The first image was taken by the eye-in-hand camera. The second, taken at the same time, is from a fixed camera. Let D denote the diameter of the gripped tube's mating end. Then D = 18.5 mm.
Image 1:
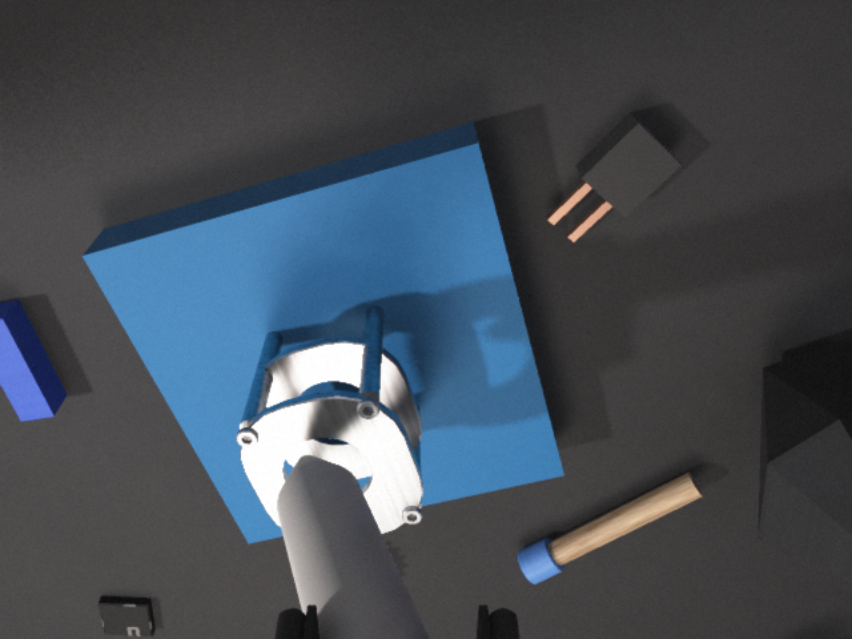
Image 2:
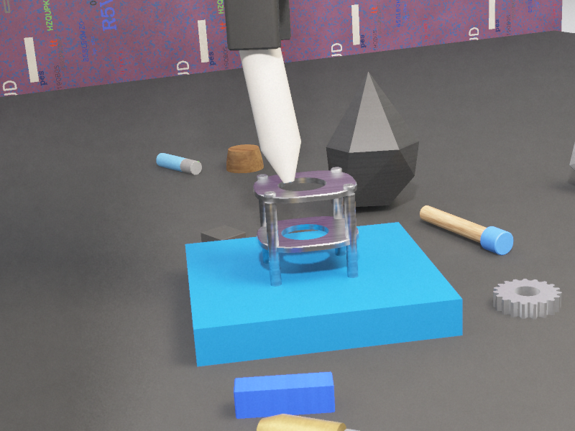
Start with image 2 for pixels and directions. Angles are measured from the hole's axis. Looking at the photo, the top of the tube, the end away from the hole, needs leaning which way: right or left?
right

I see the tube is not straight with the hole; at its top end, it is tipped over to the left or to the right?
It is tipped to the left.

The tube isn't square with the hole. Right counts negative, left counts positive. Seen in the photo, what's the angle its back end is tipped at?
9°

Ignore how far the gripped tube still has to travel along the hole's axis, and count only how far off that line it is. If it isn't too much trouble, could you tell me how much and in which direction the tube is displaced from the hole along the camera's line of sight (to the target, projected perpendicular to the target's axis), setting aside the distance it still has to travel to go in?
3.7 mm toward the camera

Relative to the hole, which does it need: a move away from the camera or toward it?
away

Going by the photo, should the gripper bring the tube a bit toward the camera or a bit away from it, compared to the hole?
A bit away from the camera, 3.7 mm.

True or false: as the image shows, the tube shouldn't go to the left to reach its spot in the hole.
True

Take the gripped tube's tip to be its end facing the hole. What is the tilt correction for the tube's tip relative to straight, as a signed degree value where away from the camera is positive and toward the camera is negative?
+19°

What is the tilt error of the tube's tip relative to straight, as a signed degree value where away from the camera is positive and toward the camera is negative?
-19°
